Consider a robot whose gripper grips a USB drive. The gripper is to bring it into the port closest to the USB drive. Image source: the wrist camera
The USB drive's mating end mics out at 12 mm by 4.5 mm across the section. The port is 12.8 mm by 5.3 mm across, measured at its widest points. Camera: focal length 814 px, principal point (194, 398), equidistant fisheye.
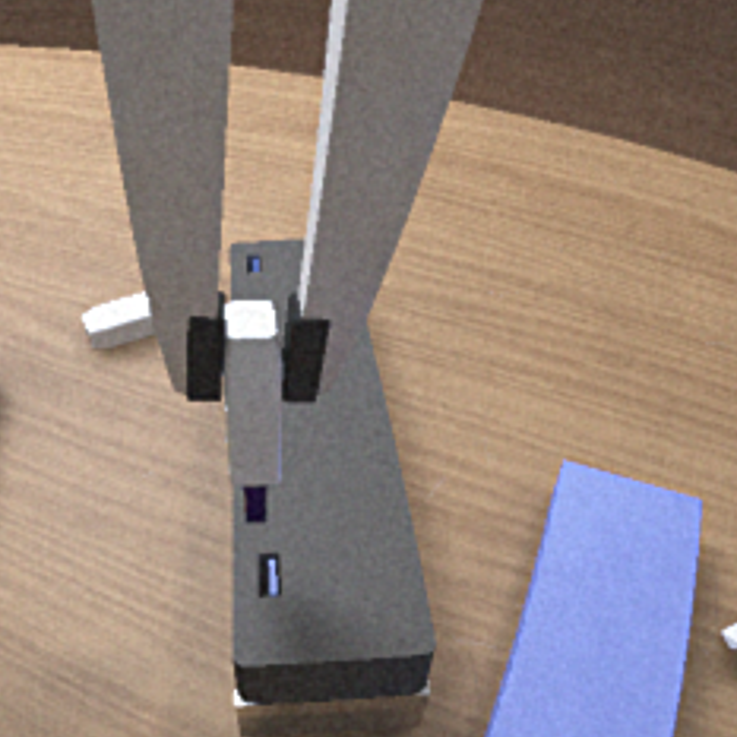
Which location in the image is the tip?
(254, 503)

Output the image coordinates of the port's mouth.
(268, 574)

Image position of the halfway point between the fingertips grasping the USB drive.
(250, 387)

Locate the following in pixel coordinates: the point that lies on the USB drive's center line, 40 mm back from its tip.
(251, 348)

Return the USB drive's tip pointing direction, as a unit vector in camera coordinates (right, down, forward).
[0.06, 0.79, 0.62]

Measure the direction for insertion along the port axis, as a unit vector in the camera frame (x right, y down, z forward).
[0.10, 0.77, 0.63]

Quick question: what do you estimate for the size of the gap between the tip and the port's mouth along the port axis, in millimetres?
19.7 mm

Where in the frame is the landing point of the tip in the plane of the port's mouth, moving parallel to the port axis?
(258, 562)

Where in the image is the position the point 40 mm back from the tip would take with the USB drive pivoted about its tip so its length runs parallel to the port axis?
(242, 351)

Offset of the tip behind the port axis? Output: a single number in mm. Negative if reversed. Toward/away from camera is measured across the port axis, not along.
+3.8

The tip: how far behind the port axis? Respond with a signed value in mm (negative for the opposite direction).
+3.8

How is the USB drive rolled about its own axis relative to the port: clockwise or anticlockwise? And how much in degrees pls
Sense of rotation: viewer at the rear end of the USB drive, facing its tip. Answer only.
anticlockwise, 2°

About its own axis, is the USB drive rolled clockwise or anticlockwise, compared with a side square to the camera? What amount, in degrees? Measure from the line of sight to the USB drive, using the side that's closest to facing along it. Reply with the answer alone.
anticlockwise, 3°

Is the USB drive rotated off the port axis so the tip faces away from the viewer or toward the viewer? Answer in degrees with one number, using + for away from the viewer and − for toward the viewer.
-1

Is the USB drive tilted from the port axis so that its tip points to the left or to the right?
left

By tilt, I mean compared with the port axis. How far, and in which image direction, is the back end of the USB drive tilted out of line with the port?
2° to the right
